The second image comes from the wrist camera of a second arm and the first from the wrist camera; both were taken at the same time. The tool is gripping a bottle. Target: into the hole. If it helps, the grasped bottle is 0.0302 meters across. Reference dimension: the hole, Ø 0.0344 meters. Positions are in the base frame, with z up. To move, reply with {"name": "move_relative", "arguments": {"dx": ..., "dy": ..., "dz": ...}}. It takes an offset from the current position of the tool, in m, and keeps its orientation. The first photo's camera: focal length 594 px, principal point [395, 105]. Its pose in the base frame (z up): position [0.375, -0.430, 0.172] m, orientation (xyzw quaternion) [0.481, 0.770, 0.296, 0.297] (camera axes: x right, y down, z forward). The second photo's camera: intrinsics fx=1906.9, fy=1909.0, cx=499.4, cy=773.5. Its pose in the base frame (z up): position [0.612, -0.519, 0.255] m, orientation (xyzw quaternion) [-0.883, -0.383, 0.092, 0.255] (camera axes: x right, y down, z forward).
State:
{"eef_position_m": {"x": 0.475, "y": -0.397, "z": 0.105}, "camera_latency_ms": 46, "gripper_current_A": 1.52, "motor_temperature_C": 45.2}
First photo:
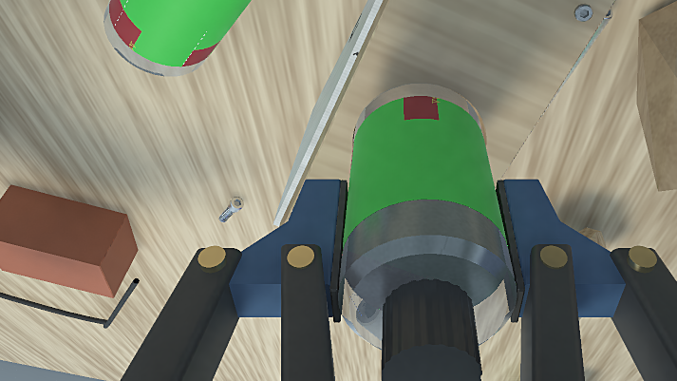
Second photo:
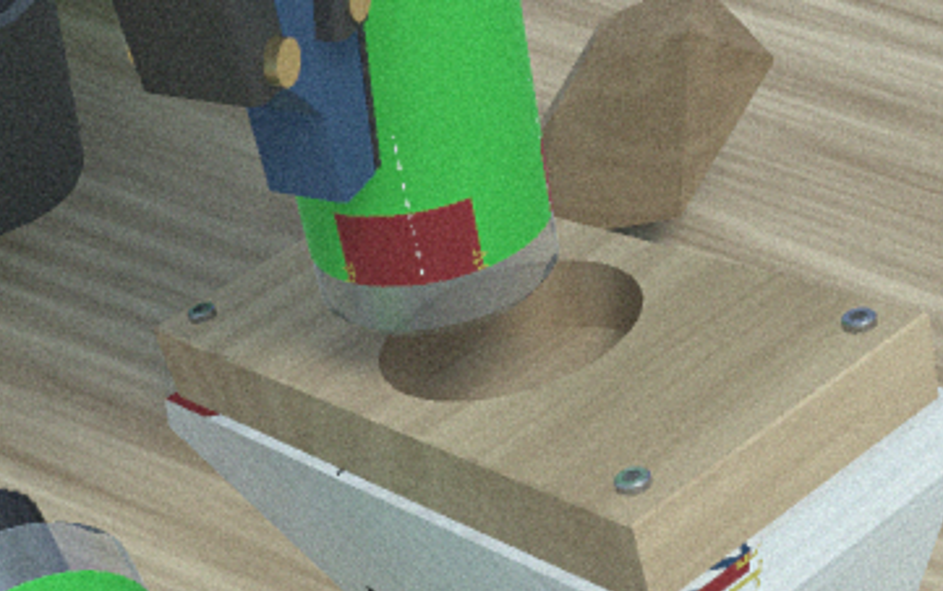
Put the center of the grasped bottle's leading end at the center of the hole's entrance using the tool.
{"name": "move_relative", "arguments": {"dx": 0.009, "dy": 0.004, "dz": -0.004}}
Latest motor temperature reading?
45.2 C
